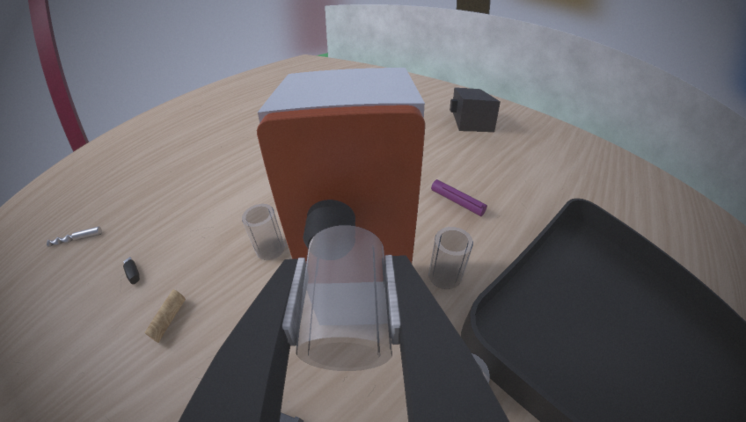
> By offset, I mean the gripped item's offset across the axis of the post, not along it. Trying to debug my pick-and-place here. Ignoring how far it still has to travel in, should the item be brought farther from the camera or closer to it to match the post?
Farther
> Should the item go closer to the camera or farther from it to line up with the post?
Farther
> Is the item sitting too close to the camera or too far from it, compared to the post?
Too close
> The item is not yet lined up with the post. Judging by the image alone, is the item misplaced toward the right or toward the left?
Toward the right
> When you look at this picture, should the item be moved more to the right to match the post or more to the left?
left
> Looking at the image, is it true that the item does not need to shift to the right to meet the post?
Yes
